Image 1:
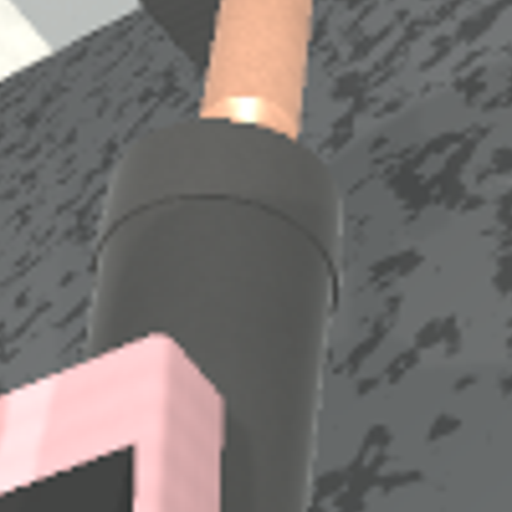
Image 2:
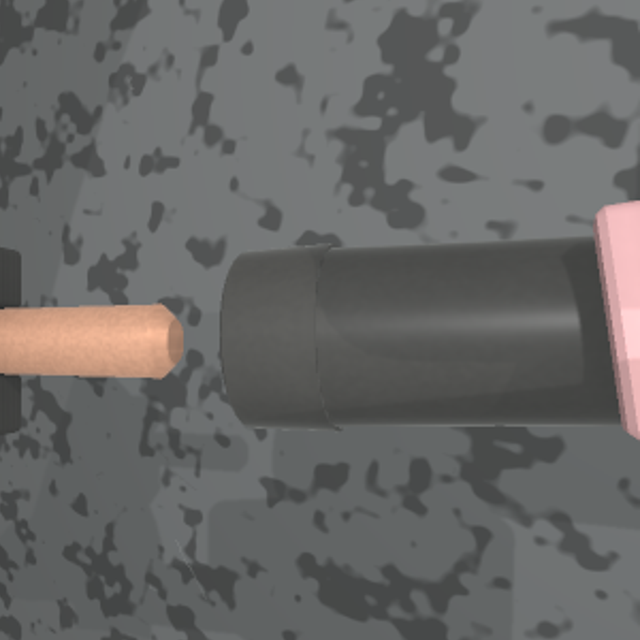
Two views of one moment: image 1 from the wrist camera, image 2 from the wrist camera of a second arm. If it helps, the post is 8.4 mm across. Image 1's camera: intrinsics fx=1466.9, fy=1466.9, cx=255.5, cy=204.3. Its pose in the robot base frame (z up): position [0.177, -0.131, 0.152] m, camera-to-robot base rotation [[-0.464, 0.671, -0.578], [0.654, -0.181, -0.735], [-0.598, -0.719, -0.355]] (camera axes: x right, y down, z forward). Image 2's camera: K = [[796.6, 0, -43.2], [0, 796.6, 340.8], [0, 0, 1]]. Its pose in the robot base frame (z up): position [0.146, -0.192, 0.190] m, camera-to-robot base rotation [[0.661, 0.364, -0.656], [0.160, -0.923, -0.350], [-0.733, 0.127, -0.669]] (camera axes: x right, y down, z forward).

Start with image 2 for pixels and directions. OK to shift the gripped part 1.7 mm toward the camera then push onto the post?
No. That move goes the wrong way. Shift the gripped part 1.7 mm away from the camera. Then slide it straight on.
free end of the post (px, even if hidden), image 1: [245, 148]
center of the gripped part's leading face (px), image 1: [225, 206]
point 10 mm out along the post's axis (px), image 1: [232, 235]
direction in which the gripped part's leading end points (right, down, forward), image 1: [0.08, -0.68, 0.73]
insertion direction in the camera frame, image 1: [0.09, -0.69, 0.71]
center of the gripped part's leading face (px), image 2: [248, 339]
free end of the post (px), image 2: [175, 341]
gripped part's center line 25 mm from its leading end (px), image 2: [548, 332]
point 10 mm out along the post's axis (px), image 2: [268, 341]
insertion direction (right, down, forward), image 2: [-0.80, 0.00, 0.60]
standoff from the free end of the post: 8.4 mm
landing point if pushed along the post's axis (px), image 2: [169, 339]
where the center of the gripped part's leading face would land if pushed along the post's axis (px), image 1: [236, 134]
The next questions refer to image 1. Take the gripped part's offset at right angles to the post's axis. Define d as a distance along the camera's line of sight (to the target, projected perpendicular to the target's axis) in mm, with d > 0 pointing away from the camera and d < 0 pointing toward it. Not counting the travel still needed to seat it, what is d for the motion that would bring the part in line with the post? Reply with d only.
1.4
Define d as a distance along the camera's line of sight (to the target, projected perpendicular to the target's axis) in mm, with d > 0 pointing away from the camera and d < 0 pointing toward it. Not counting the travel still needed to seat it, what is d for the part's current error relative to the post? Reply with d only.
-1.4
